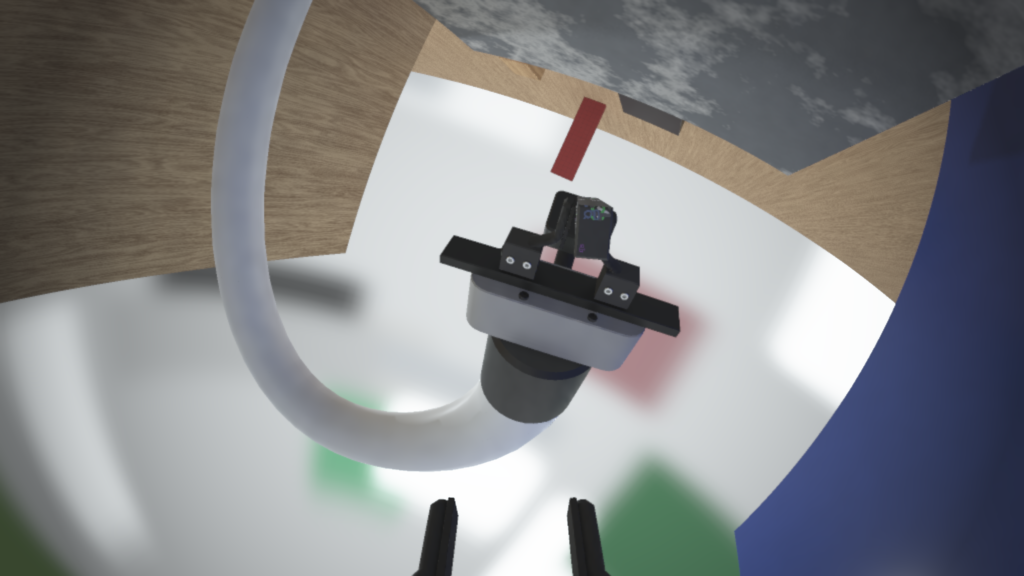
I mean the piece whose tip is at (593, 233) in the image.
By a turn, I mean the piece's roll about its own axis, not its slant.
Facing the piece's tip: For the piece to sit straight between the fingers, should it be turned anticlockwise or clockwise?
Clockwise
